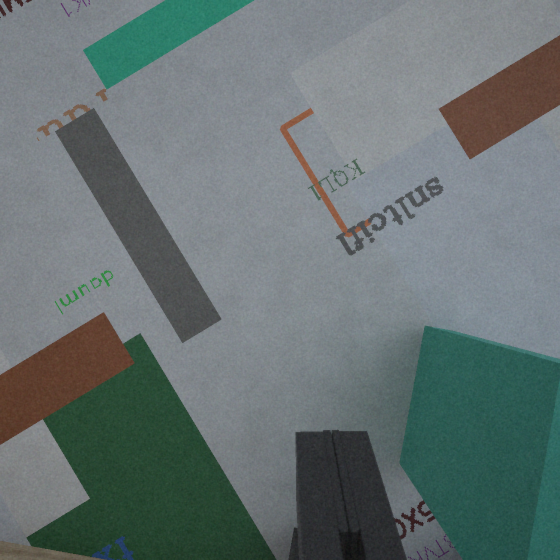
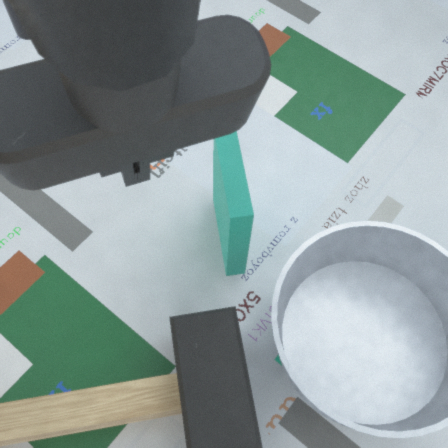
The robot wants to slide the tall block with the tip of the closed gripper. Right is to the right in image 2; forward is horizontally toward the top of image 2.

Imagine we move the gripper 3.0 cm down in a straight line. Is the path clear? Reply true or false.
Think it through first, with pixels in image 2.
Path of the gripper's tip: (133, 170) to (139, 195)
Height above the table: 10.0 cm to 7.1 cm
Nothing is in the way.
Answer: true
